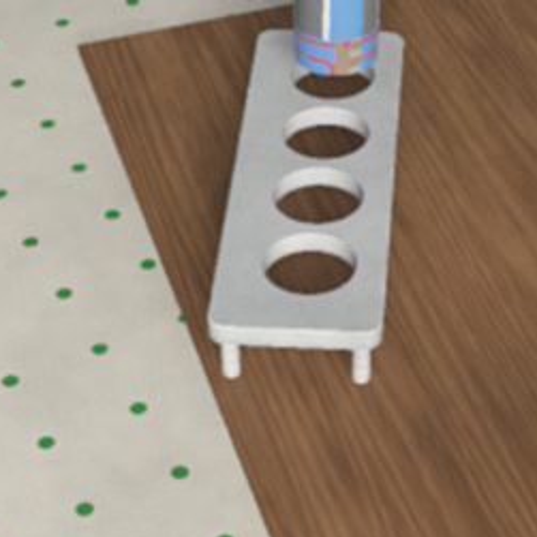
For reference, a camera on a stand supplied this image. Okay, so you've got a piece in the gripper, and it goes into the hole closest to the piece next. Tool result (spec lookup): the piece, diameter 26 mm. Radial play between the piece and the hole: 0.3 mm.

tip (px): [335, 55]
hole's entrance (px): [332, 75]
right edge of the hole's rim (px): [374, 74]
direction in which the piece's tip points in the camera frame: [0.01, 0.71, 0.70]
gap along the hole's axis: 6.4 mm
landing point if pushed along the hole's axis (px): [335, 72]
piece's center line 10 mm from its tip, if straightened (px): [335, 26]
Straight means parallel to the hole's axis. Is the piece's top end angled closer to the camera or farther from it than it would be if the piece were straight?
It's angled farther from the camera.
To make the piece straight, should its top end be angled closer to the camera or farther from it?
It should be angled closer to the camera.
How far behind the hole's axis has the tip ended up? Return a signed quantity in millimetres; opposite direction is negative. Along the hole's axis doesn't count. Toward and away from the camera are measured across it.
1.3
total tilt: 4°
